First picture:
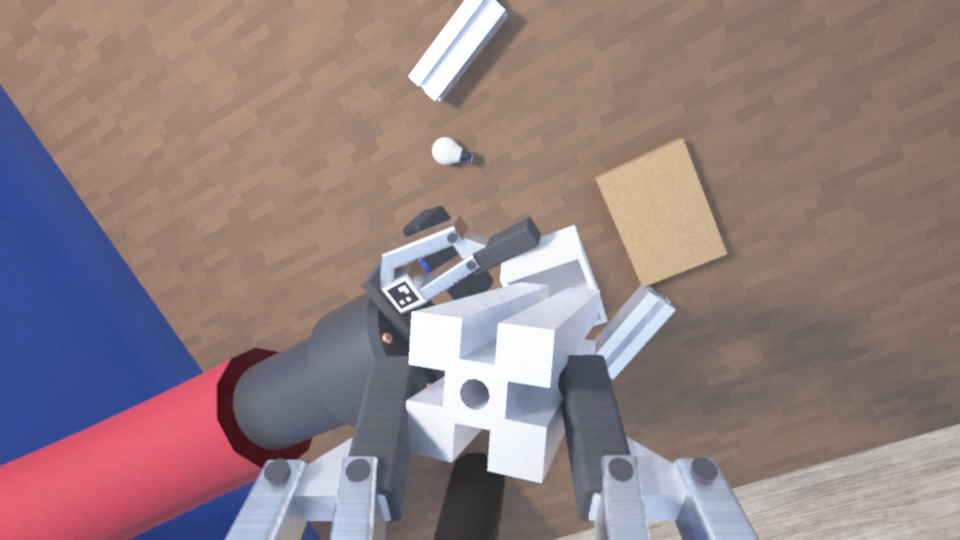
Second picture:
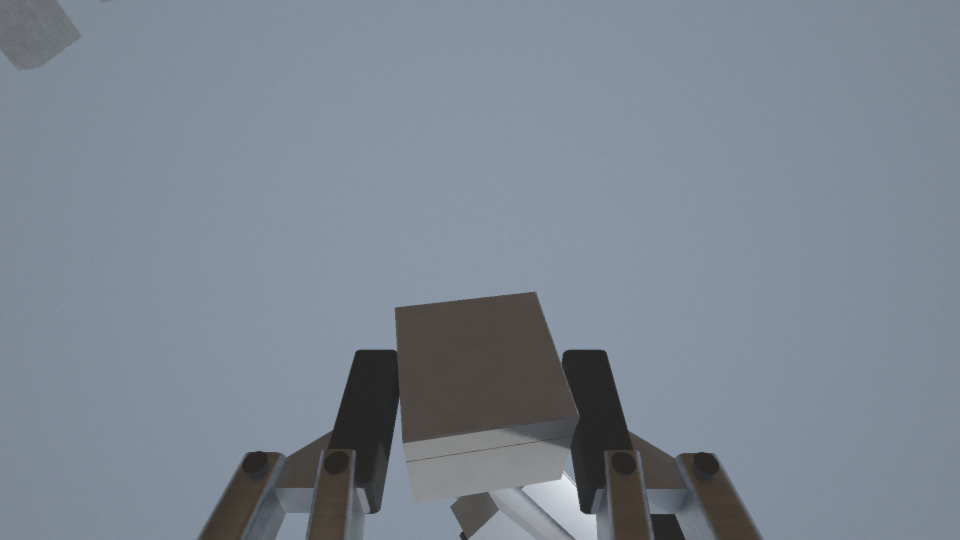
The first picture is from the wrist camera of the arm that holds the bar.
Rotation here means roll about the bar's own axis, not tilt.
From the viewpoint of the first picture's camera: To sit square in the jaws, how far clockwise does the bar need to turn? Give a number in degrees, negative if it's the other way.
-5
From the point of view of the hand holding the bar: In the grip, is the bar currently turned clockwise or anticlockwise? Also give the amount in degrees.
clockwise, 5°
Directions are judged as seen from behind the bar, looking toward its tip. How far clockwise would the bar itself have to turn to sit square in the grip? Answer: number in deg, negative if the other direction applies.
-5
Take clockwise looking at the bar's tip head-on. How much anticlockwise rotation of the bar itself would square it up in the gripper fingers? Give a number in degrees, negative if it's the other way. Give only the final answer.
-5
